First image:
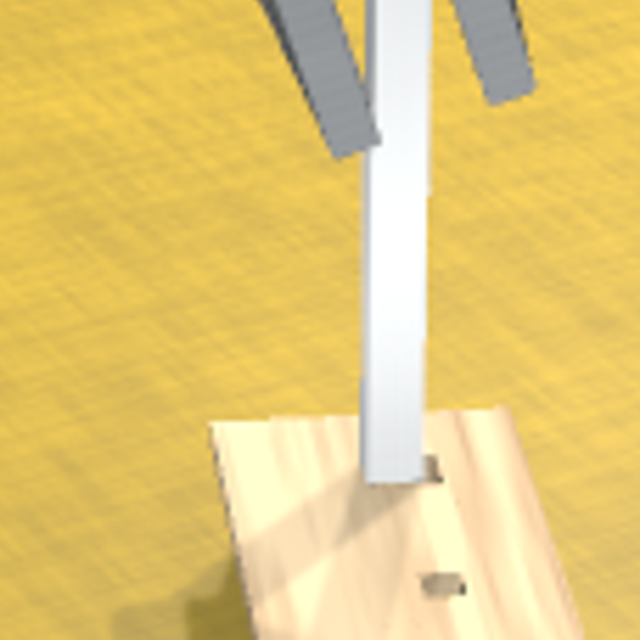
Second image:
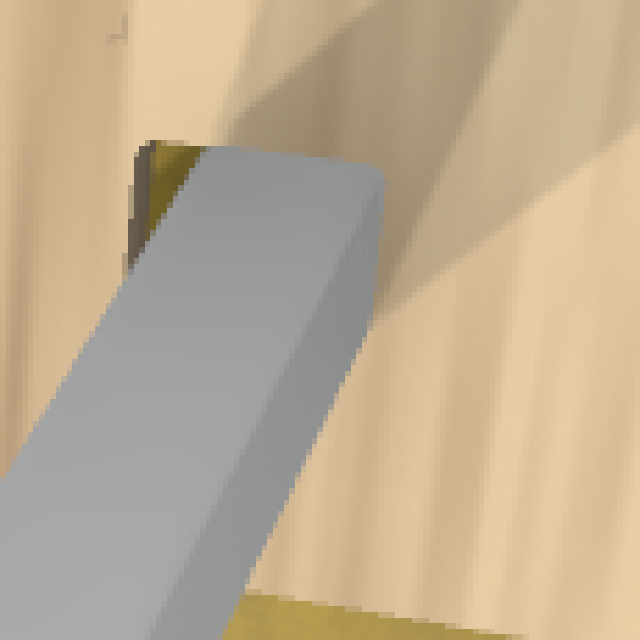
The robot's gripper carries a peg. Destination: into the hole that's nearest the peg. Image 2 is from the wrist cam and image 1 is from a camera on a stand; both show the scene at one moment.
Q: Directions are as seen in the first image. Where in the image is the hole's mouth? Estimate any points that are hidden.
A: (410, 470)

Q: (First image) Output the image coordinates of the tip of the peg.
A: (390, 471)

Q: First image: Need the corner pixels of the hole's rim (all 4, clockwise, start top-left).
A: (376, 457), (435, 454), (444, 484), (385, 488)

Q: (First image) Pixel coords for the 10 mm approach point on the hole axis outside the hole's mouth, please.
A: (412, 411)

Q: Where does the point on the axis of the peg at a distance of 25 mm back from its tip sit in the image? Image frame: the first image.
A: (393, 314)

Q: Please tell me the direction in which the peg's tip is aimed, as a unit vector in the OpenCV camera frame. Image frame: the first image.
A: [-0.03, 0.89, 0.46]

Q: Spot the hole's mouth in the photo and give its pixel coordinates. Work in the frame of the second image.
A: (221, 244)

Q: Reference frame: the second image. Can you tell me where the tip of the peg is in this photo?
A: (287, 239)

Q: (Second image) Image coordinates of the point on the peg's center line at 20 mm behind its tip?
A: (174, 448)

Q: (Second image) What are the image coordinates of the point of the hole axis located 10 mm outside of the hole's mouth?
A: (167, 321)

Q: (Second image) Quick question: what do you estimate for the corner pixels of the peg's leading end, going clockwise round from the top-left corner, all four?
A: (203, 139), (389, 164), (370, 338), (190, 311)

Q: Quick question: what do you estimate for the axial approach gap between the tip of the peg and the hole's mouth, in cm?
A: 0.1

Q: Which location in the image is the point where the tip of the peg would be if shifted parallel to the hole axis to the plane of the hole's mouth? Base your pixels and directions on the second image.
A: (290, 235)

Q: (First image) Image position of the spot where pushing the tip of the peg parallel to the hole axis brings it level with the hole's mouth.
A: (390, 475)

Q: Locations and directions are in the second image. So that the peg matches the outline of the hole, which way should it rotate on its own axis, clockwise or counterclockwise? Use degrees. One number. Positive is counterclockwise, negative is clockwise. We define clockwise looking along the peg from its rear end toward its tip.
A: 0.0

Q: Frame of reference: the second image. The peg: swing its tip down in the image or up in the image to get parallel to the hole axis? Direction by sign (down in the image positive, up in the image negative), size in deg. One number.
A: 5.7

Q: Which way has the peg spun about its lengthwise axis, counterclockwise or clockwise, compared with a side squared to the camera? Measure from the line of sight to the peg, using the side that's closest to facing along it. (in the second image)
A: counterclockwise

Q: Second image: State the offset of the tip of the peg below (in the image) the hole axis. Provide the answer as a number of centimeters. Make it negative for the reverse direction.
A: -0.1

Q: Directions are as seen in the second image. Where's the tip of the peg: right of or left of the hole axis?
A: right

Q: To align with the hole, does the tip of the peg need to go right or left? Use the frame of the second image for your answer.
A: left

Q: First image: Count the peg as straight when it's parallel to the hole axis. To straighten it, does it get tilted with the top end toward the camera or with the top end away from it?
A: Top toward

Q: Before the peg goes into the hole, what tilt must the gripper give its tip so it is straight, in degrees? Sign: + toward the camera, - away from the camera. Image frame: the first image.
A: -5.7°
